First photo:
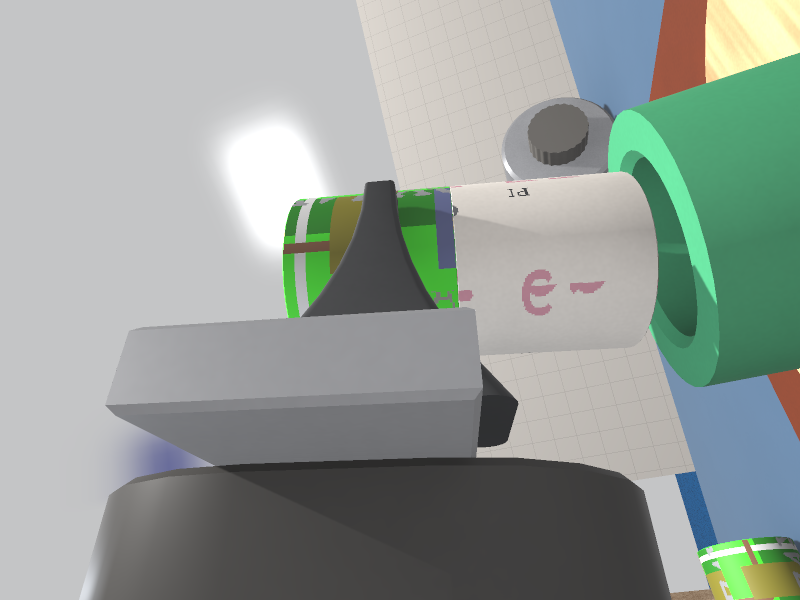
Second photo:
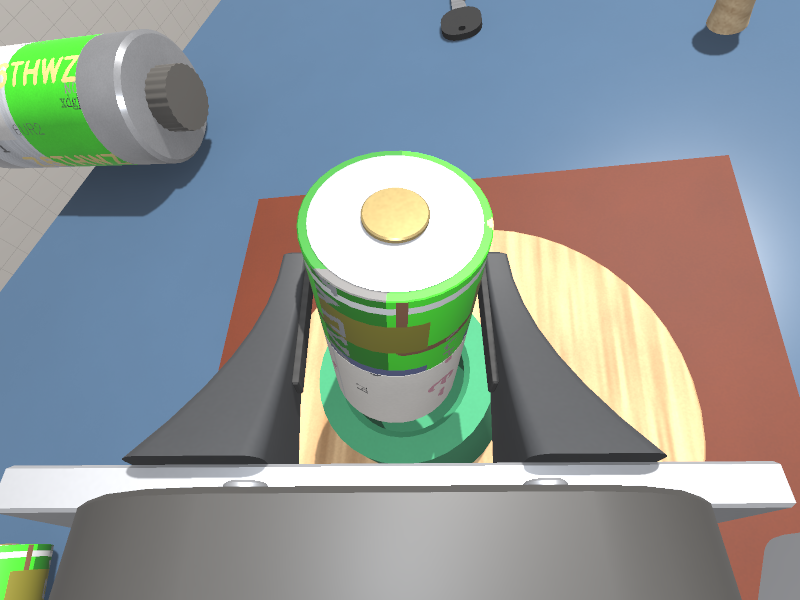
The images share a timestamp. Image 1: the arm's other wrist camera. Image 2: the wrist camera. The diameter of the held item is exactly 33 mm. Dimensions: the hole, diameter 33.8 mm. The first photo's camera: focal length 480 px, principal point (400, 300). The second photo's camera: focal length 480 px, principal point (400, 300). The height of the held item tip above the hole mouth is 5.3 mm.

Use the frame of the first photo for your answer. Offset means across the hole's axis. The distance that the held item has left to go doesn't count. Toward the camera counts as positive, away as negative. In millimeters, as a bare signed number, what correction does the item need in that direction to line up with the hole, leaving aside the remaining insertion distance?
1
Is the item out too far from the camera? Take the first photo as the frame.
Yes
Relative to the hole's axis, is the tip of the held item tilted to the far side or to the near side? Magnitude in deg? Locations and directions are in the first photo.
far side, 8.9°
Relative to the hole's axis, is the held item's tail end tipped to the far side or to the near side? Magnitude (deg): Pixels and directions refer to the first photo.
near side, 8.9°
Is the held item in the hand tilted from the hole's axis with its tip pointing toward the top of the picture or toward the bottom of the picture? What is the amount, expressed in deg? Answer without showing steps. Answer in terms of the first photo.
down, 10.9°
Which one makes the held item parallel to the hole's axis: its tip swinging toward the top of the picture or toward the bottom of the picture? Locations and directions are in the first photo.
up
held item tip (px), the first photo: (621, 260)
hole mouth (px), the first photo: (652, 250)
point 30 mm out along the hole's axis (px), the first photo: (493, 291)
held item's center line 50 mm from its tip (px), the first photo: (362, 278)
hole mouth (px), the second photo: (404, 370)
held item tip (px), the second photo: (395, 364)
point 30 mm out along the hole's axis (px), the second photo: (376, 331)
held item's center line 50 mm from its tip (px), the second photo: (395, 256)
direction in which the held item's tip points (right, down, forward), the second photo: [-0.01, 0.52, 0.86]
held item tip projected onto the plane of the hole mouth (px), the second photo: (400, 370)
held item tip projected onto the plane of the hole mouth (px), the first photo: (651, 252)
